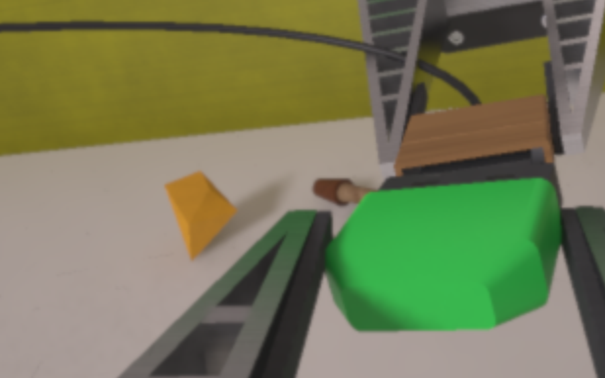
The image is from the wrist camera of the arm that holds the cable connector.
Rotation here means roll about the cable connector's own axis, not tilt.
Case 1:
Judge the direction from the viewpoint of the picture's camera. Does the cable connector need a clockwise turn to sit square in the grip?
yes
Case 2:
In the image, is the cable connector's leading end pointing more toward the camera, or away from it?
away
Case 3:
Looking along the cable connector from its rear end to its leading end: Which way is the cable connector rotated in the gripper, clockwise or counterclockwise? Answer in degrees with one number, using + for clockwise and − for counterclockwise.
-13.1
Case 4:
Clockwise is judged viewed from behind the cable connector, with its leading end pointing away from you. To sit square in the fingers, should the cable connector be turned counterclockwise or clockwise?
clockwise
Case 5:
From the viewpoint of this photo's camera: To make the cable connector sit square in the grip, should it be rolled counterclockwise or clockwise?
clockwise
